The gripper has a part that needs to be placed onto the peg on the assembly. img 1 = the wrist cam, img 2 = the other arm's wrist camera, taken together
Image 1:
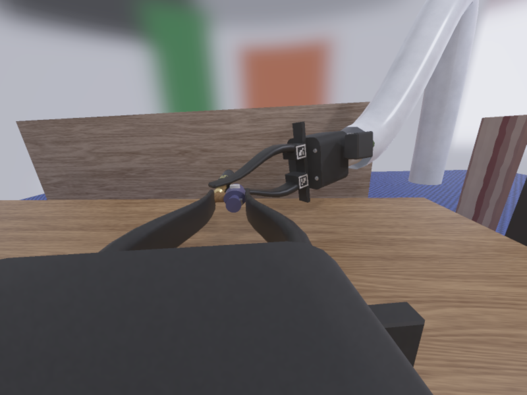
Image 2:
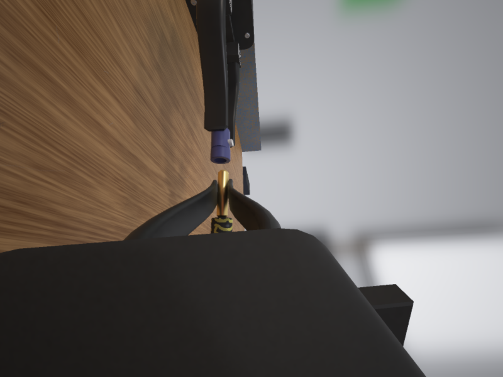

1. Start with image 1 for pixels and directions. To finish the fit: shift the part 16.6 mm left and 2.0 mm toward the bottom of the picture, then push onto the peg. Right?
Yes. It's already straight, so go ahead.

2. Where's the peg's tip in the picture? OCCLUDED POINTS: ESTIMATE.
(218, 193)

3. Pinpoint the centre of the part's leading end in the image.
(236, 191)

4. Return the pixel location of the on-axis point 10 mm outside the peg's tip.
(216, 196)

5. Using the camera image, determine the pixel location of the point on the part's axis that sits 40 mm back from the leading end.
(233, 205)

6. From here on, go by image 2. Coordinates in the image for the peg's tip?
(223, 170)

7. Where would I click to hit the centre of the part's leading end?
(220, 160)

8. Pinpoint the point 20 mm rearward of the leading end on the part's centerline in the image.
(220, 136)

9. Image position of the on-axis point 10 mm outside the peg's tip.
(223, 159)

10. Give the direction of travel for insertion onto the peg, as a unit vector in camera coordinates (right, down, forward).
[0.00, 0.97, -0.24]

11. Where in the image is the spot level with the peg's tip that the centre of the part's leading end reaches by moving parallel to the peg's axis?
(220, 163)

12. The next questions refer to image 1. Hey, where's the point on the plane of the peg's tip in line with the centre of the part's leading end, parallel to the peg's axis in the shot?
(236, 191)
